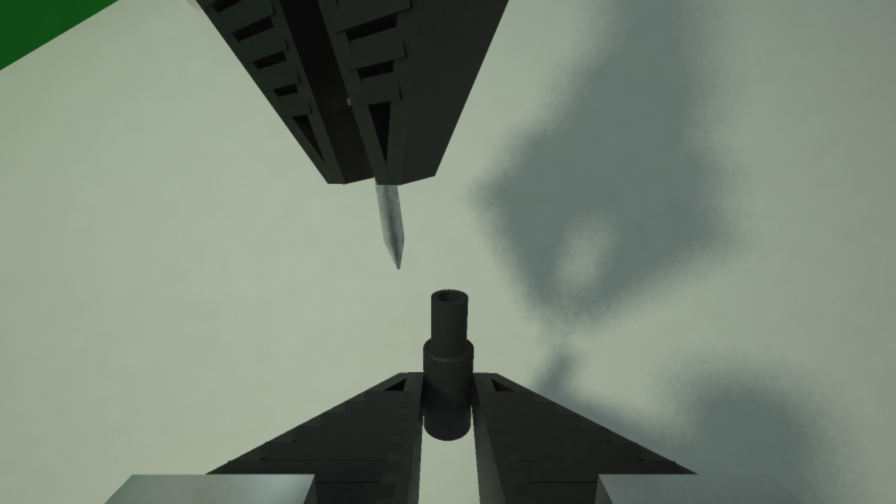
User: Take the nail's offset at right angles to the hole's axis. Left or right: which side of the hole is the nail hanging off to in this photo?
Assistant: left
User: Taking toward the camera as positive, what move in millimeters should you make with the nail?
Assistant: -2.9 mm
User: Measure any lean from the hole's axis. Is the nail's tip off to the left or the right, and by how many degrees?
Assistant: The right, 7°
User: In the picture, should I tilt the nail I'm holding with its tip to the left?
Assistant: Yes
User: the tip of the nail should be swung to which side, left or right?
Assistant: left
